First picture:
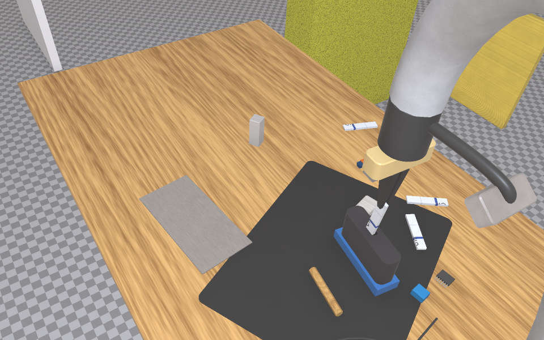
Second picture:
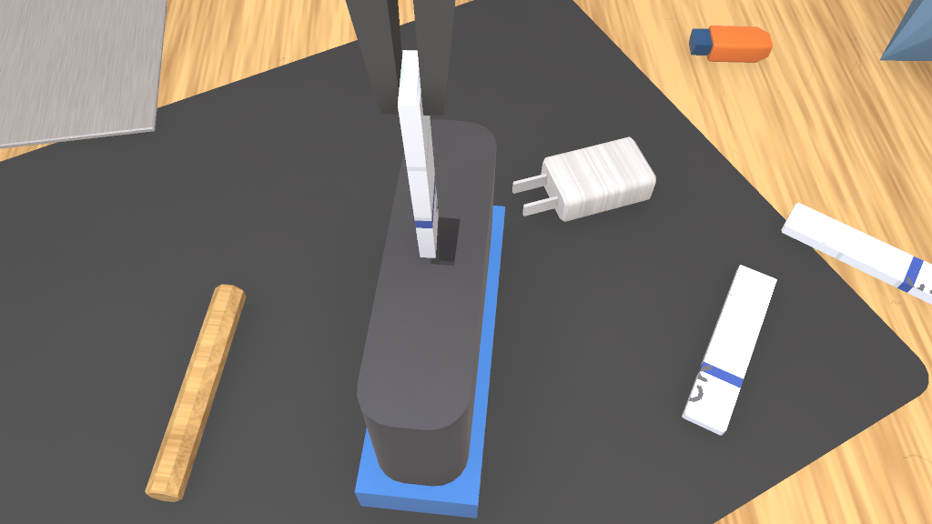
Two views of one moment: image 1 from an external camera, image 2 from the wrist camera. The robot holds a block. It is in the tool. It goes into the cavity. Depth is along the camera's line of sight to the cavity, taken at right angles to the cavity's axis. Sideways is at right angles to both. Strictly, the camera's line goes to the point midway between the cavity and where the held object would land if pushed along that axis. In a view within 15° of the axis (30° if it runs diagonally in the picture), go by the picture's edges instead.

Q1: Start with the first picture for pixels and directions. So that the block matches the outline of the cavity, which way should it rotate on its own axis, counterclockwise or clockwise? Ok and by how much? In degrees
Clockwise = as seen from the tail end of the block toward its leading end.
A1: 4° clockwise
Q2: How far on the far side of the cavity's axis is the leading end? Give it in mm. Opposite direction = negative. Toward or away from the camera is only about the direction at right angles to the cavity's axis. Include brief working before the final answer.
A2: The first picture: leading end at (370, 230), cavity at (372, 230)
The second picture: leading end at (429, 236), cavity at (445, 240)
Let g be the gap along the axis, d the offset away from the first picture's camera, and s the offset to the right in the first picture
s ≈ -3.1 mm
In the first picture it looks -1.6 mm out along the axis: 0.66 g + 0.75 d = -1.6
In the second picture it looks -4.8 mm across the axis (right is positive): 0.82 d + 0.57 s = -4.8
Solving: g = 1.8 mm, d = -3.7 mm
Answer: -3.7
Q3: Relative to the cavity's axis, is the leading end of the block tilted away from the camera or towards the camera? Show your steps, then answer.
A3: Leading end at (370, 230)
50 mm back along its center line: (379, 210)
If it were straight, that would be at (377, 207)
The difference has a component of 2.1 px towards the camera
At about 0.53 px/mm, that's 2.1 / 0.53 = 4.0 mm
Its tail end leans asin(4.0 / 50) = 5° that way, so its leading end points away from the camera
Answer: away
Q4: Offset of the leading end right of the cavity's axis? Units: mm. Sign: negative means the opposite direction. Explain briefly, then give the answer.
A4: Leading end at (370, 230), cavity at (372, 230)
Gap along the axis ≈ 1.9 mm
Pushed straight in, it lands at (369, 231)
Its miss has a component of 2.2 px left
Scale that way ≈ 0.71 px/mm
Offset = 2.2 / 0.71 = 3.1 mm
Answer: -3.1
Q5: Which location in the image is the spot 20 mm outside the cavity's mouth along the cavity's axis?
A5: (375, 221)
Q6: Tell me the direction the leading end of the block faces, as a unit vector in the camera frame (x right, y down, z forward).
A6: [-0.10, 0.64, 0.76]
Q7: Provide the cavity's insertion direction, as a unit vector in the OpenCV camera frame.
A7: [-0.05, 0.72, 0.69]
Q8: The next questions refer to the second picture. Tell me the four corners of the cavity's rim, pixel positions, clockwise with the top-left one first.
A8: (437, 217), (460, 218), (453, 265), (430, 263)
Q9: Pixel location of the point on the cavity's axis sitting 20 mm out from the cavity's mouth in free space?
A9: (444, 200)
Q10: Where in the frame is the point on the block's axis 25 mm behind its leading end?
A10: (424, 192)
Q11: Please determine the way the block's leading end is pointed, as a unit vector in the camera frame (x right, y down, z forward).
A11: [0.01, 0.45, 0.90]
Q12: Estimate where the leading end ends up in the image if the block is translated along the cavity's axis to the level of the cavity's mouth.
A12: (429, 240)
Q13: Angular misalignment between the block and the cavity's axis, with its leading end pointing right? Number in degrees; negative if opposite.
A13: 1
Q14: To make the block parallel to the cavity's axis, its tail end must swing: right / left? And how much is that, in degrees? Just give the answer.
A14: 1° right
